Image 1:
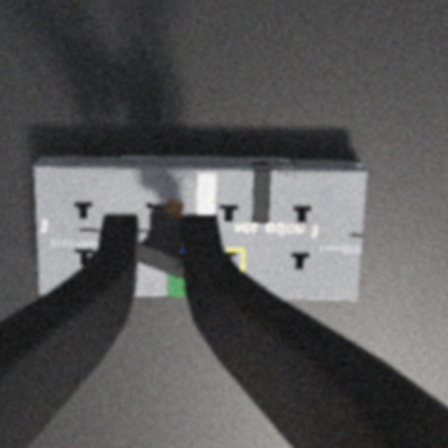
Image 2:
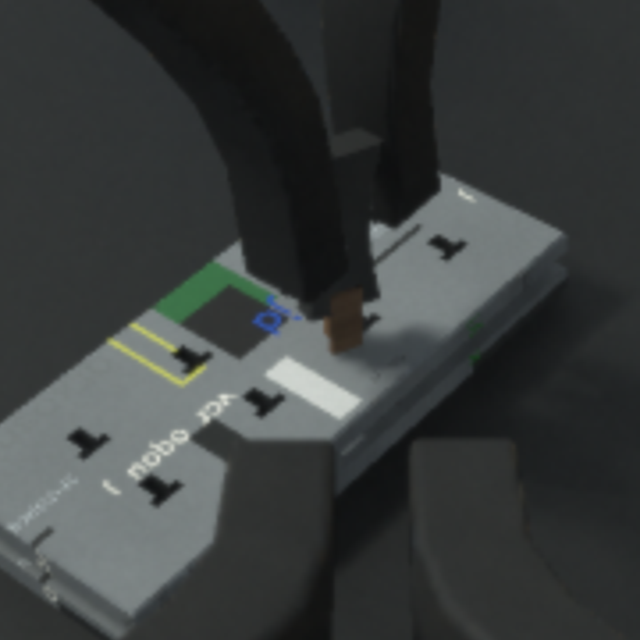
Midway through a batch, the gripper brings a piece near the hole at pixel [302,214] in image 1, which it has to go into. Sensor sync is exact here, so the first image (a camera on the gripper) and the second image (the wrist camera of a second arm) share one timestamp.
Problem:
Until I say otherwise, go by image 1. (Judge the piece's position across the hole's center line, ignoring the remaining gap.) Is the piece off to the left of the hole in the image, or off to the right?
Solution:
It's off to the left.
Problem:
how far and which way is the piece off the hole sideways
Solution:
29.9 mm left
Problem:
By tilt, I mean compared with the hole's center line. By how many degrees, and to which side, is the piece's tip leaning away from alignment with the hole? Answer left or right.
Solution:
5 degrees, right
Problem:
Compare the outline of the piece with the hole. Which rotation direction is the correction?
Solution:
Counterclockwise
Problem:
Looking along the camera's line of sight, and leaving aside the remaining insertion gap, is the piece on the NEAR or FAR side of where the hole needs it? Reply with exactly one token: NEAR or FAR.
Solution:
NEAR
